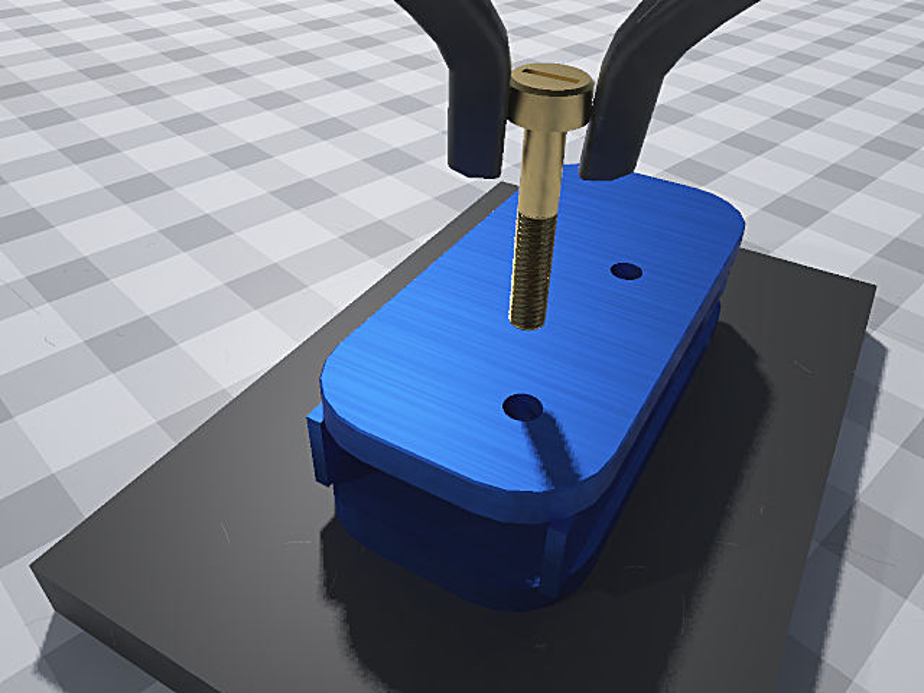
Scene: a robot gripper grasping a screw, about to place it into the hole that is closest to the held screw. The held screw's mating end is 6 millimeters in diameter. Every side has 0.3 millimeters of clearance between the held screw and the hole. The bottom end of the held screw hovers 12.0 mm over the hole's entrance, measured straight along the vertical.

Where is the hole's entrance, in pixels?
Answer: [522, 407]

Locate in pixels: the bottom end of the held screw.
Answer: [527, 320]

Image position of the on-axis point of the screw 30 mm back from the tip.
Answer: [544, 142]

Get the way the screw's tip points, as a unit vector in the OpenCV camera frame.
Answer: [-0.03, 0.77, 0.63]

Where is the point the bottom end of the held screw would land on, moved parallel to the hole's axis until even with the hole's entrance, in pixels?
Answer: [521, 377]

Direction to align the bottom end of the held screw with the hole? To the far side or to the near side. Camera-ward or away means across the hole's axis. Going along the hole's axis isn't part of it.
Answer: near side

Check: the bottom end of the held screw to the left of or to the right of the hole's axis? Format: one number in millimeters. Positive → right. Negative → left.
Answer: -1

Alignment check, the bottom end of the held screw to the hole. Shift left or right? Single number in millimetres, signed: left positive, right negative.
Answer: -1

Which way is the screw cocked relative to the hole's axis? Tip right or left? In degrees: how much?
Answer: 0°
